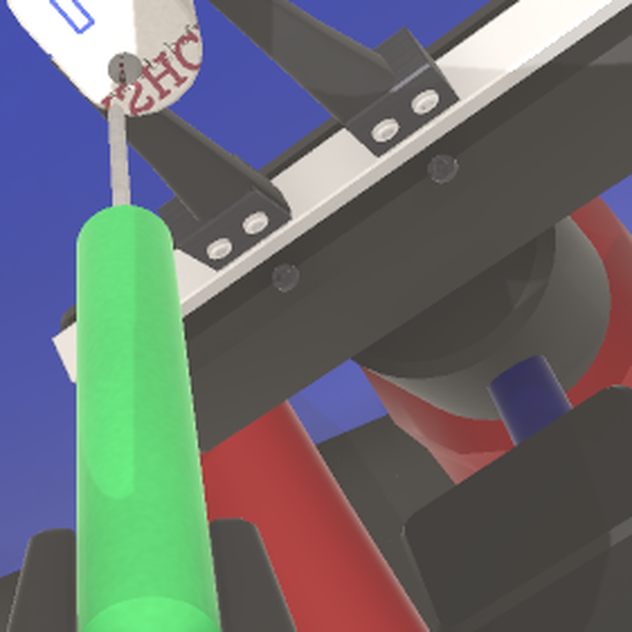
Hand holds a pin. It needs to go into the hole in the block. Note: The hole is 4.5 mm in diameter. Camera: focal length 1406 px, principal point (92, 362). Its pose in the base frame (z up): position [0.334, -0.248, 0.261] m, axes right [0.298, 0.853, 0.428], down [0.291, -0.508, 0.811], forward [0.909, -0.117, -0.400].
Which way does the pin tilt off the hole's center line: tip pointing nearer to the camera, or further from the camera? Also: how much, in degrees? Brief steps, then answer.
Tip at (115, 103)
50 mm back along its center line: (128, 311)
If it were straight, that would be at (129, 316)
The difference has a component of 4.8 px nearer to the camera
At about 9.18 px/mm, that's 4.8 / 9.18 = 0.5 mm
Its back end leans asin(0.5 / 50) = 1° that way, so its tip points further from the camera
So: Further, 1 deg
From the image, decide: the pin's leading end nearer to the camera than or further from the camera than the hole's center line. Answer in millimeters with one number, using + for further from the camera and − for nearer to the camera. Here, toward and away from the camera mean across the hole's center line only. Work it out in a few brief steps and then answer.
Tip at (115, 103), hole at (125, 69)
Gap along the axis ≈ 10.7 mm
Pushed straight in, it lands at (113, 71)
Its miss has a component of 1.2 px further from the camera
Scale that way ≈ 7.35 px/mm
Offset = 1.2 / 7.35 = 0.2 mm
So: 0.2
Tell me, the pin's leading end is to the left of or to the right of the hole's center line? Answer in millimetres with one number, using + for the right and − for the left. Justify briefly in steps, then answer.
Tip at (115, 103), hole at (125, 69)
Gap along the axis ≈ 10.7 mm
Pushed straight in, it lands at (113, 71)
Its miss has a component of 11.9 px to the left
Scale that way ≈ 7.75 px/mm
Offset = 11.9 / 7.75 = 1.5 mm
So: -1.5
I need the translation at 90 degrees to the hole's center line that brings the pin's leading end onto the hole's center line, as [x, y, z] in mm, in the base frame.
[0.2, 1.4, 0.5]
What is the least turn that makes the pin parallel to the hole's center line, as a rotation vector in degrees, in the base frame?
[0, 1, 0]
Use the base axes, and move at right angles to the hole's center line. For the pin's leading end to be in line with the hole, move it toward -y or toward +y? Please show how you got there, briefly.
Move to the right ≈ 1.5 mm, along [0.24, 0.89, 0.38]
Move further from the camera ≈ -0.2 mm, along [0.77, -0.42, 0.49]
y: 1.5 × 0.89 + -0.2 × -0.42 = 1.4 mm
So: +y
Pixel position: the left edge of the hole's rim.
(107, 70)
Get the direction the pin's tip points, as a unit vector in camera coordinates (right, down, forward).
[-0.01, -0.54, 0.84]
